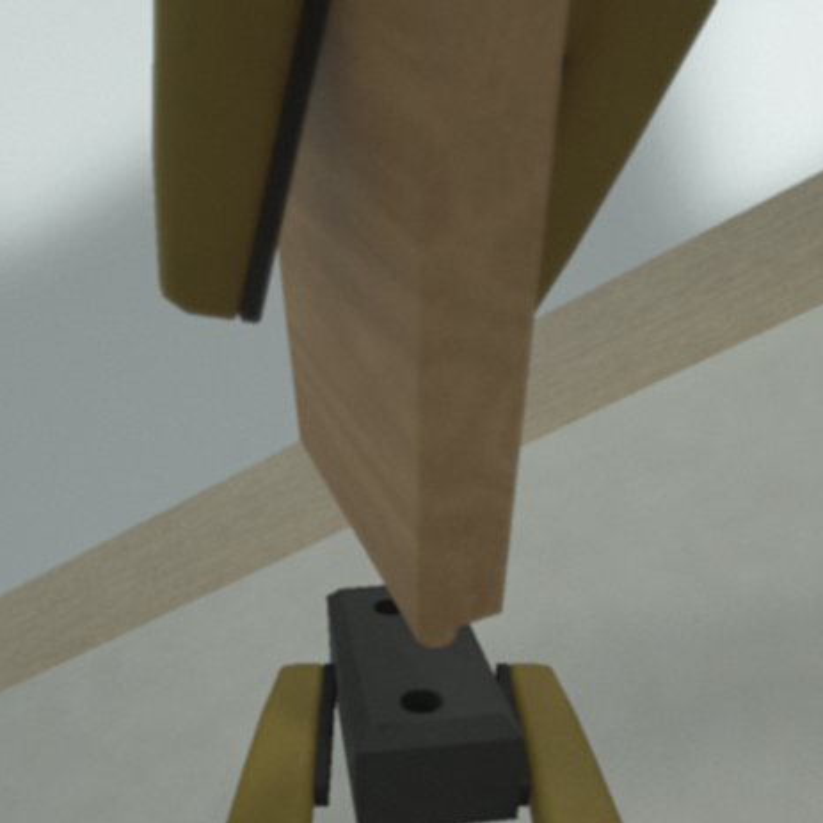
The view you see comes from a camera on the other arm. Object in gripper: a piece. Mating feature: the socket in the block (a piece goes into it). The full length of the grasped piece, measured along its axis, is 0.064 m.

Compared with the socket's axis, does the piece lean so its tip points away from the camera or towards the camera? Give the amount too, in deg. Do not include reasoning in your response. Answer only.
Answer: away, 18°
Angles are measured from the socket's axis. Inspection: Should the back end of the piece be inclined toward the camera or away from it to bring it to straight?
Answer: The back end should be inclined 18° away from the camera.
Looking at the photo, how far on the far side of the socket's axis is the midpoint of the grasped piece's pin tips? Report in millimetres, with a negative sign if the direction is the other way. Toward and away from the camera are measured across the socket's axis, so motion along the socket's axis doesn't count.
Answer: -6.8
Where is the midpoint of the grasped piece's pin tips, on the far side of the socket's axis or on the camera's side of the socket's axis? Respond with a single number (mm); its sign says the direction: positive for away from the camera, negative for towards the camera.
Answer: -6.8
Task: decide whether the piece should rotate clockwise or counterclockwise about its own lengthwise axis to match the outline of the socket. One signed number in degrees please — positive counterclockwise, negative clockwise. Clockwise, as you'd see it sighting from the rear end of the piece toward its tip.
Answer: -14
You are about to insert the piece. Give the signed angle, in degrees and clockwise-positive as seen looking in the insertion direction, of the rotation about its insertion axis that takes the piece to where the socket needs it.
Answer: +14°
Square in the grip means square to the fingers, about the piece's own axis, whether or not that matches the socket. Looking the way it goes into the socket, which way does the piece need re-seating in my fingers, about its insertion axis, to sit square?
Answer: Clockwise
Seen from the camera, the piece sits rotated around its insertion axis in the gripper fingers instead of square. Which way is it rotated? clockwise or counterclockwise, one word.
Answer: counterclockwise
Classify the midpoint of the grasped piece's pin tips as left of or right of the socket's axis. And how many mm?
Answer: left, 1.7 mm
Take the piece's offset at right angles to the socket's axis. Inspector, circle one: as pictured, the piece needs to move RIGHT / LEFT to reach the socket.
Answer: Right
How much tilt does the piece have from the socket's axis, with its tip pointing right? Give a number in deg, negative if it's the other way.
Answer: 0
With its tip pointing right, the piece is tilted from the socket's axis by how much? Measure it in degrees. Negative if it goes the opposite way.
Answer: 0
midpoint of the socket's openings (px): (404, 649)
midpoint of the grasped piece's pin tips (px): (391, 563)
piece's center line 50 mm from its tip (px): (379, 129)
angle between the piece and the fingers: 19°
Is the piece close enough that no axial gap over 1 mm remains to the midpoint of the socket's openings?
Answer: no
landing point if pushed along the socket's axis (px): (392, 674)
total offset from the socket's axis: 7.1 mm
